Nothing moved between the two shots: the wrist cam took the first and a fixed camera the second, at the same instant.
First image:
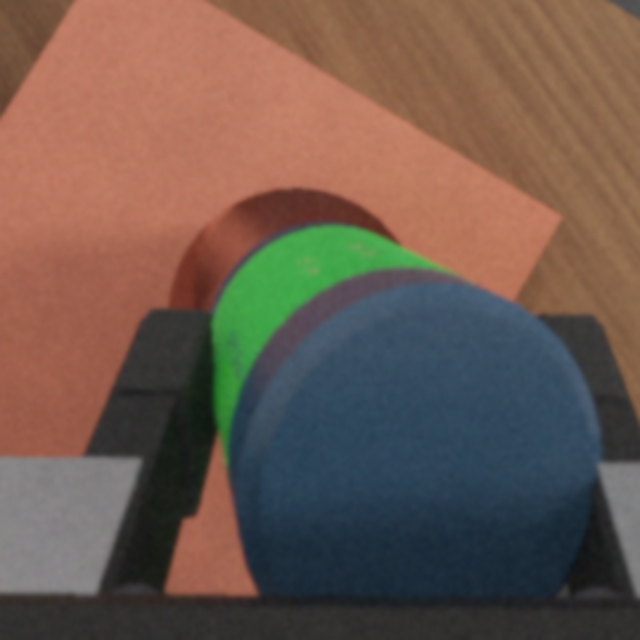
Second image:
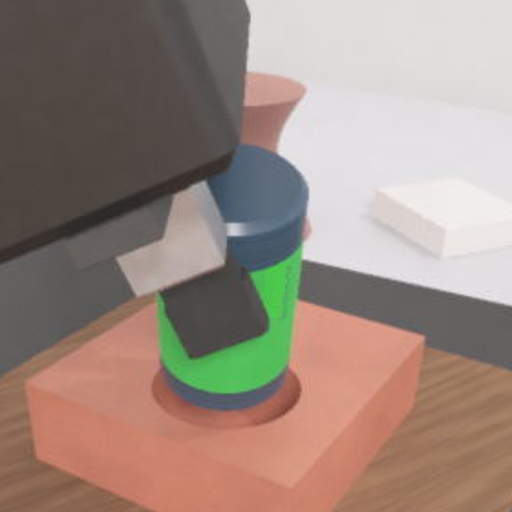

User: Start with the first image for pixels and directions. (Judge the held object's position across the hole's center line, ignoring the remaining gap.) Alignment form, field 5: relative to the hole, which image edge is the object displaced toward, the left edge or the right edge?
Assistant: Right edge

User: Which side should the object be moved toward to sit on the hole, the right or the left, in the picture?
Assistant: left

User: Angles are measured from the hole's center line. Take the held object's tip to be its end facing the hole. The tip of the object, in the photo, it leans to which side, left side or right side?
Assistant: left

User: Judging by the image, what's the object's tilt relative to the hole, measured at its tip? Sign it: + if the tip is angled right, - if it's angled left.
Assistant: -14.8°

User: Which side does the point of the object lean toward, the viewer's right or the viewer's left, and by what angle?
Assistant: The viewer's left, 14.8°
